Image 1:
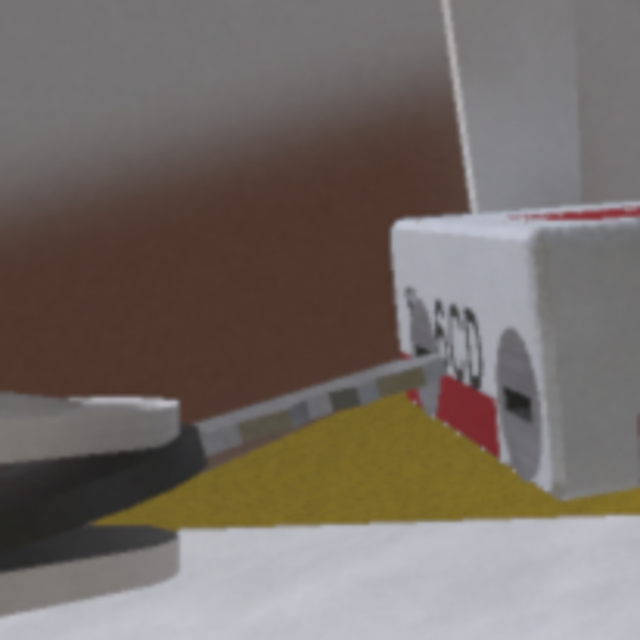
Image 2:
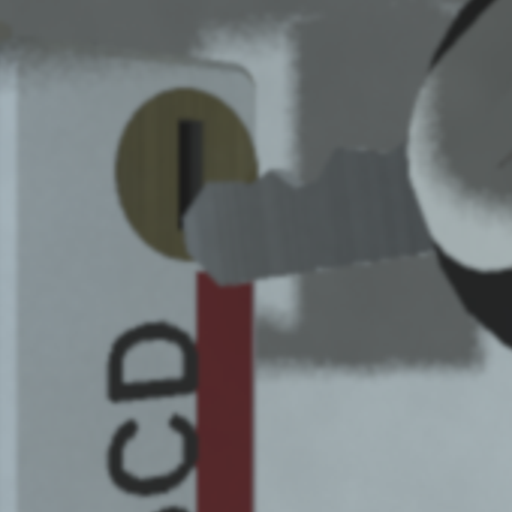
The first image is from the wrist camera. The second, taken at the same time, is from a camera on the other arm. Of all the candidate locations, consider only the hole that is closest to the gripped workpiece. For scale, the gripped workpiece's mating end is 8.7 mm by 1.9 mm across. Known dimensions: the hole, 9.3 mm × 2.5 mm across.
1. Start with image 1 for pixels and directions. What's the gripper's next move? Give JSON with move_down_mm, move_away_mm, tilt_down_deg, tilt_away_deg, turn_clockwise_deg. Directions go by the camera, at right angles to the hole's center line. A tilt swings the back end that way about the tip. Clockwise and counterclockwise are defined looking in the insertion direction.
{"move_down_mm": 4.8, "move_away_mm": -4.4, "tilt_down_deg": -10, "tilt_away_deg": 6, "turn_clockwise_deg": 2}

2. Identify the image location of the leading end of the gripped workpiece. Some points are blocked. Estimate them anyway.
(440, 364)

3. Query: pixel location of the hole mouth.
(518, 404)

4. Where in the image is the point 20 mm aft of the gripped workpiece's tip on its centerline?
(233, 429)

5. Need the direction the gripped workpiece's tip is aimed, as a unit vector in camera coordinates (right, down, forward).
[0.83, -0.27, 0.48]

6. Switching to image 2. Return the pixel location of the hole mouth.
(190, 174)

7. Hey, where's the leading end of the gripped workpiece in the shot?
(193, 234)

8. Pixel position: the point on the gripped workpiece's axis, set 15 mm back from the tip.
(342, 206)

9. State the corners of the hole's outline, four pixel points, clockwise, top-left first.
(178, 118), (202, 120), (202, 230), (178, 229)

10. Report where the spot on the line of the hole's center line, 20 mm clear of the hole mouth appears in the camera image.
(353, 165)

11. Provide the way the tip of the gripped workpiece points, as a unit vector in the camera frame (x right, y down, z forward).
[-0.84, 0.14, 0.52]

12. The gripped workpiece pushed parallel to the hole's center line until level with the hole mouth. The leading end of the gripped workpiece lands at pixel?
(149, 235)

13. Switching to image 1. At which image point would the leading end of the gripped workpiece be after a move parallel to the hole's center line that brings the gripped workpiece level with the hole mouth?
(500, 356)

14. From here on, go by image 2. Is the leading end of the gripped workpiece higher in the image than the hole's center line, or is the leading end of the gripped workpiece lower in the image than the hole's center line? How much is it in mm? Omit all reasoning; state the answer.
4.9 mm lower

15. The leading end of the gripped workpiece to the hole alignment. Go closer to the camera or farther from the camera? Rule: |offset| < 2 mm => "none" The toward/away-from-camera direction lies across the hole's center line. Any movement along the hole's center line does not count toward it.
farther

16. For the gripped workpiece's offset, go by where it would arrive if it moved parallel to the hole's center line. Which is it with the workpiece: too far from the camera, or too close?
Too close to the camera, 4.3 mm.
